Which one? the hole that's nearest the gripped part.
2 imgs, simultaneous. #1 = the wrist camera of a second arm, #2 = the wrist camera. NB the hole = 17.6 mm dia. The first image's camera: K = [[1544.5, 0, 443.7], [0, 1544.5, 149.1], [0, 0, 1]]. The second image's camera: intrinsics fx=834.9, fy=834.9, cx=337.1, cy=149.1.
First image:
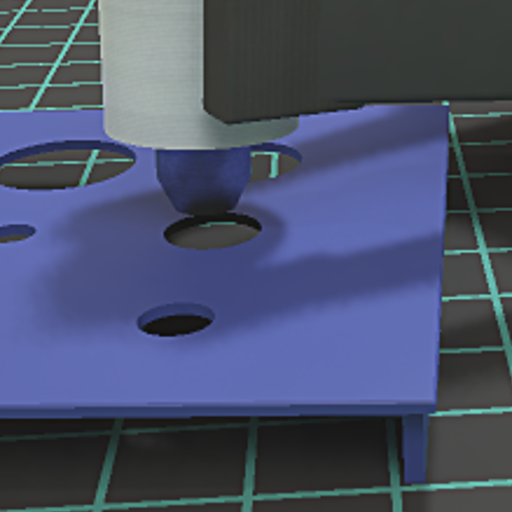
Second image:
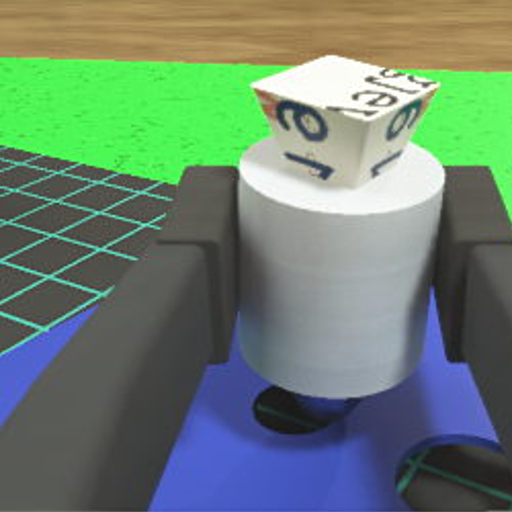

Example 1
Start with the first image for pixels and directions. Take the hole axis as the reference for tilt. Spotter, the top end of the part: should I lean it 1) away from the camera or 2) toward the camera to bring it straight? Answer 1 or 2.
2
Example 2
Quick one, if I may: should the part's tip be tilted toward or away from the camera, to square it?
Away
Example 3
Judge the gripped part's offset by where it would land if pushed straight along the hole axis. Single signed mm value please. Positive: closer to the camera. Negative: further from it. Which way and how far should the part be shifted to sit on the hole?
6.1
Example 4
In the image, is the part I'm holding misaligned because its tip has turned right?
No
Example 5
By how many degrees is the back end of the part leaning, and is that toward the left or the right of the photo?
3°, toward the right.
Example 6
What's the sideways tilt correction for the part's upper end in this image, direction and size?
Left, 3°
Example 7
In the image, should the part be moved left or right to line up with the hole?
Right
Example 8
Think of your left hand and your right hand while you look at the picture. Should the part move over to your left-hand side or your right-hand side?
It should move over to the right-hand side.
